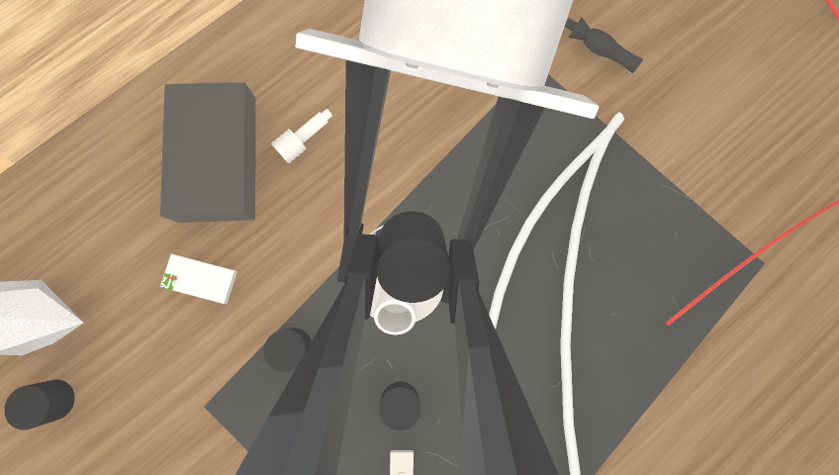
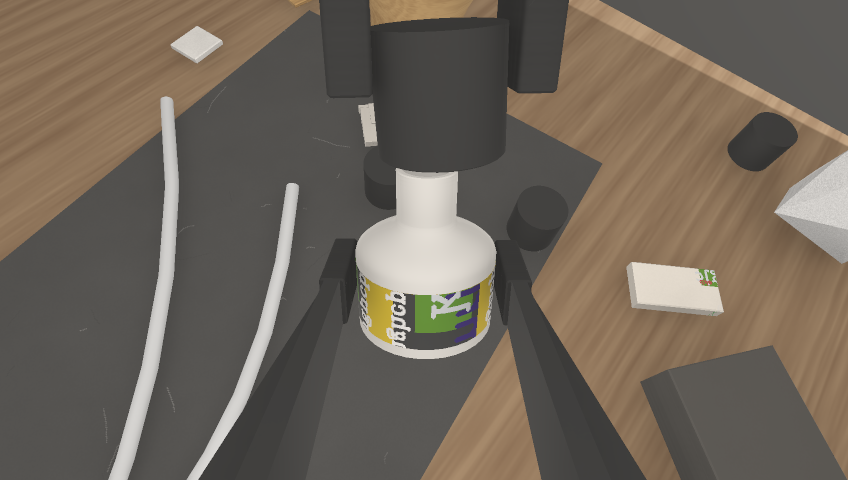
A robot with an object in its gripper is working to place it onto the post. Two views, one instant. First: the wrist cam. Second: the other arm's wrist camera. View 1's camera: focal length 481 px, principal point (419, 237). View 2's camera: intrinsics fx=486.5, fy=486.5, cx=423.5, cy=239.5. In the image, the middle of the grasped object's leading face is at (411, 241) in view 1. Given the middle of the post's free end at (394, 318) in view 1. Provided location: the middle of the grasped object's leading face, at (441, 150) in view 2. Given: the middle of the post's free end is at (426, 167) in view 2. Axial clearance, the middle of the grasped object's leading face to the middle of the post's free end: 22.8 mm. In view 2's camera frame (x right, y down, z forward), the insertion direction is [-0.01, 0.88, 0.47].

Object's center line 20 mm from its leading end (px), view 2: (438, 45)
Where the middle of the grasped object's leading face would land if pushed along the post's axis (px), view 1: (413, 218)
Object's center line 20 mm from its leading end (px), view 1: (413, 266)
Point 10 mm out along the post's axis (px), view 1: (393, 331)
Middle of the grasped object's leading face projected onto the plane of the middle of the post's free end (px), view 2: (439, 248)
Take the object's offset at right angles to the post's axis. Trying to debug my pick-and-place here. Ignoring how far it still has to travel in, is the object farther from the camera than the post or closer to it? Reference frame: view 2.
Closer
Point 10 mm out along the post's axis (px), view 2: (427, 137)
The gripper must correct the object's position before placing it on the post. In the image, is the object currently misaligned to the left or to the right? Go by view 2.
To the right
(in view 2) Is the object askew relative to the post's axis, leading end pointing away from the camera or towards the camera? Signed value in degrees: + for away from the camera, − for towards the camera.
0.5
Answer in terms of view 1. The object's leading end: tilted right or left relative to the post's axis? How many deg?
Left, 3.6°
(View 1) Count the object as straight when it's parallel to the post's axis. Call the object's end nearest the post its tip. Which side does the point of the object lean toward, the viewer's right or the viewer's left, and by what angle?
The viewer's left, 3.6°
